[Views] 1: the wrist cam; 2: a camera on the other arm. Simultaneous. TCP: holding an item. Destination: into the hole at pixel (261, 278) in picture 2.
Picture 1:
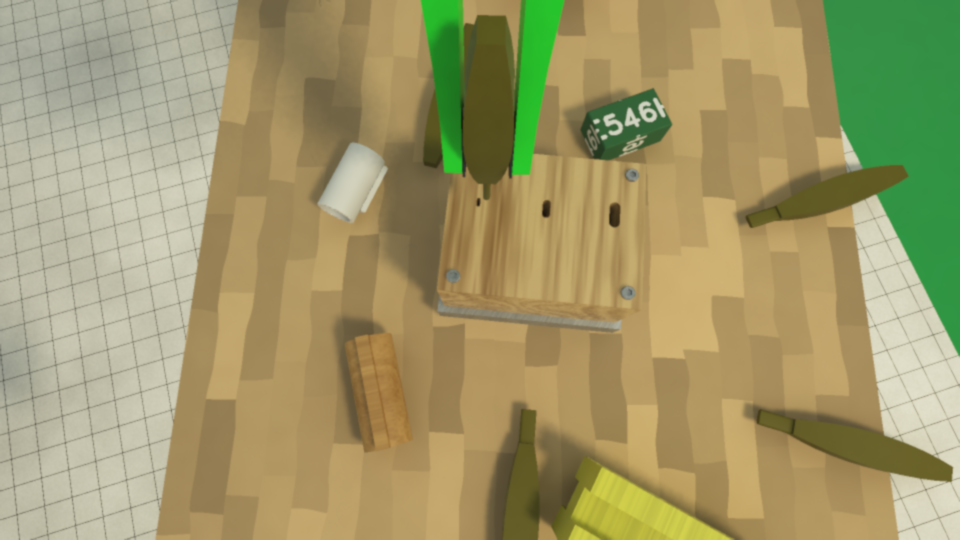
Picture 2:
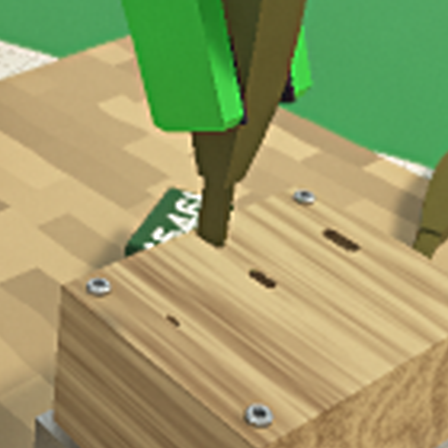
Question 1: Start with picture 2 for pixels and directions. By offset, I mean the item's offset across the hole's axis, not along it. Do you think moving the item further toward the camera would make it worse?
Yes
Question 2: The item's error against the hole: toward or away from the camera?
Toward
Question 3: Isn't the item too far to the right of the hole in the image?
No
